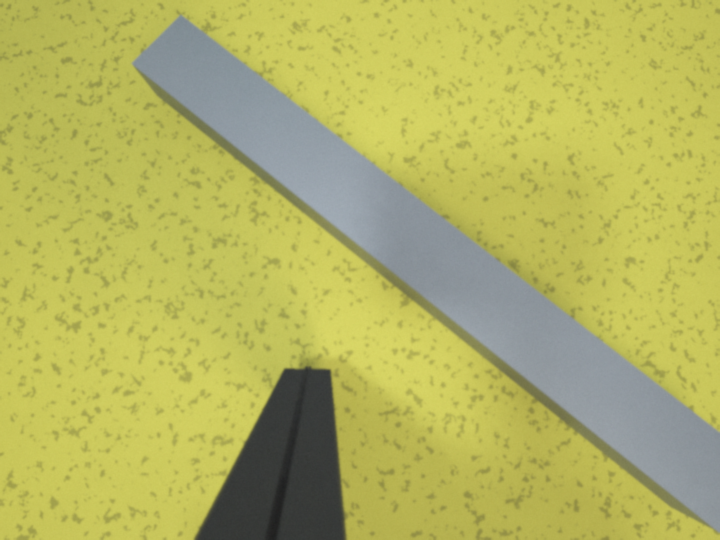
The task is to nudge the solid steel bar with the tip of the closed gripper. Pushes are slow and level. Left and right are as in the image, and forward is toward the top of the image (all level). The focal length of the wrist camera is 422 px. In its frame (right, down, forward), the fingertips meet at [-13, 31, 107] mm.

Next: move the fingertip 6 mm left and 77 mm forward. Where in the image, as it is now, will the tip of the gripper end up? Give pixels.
[292, 109]

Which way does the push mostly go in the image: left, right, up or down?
up

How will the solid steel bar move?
It slides, and turns clockwise by about 15° (seen from above).

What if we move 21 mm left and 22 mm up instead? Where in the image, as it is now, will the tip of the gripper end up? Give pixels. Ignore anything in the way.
[192, 405]
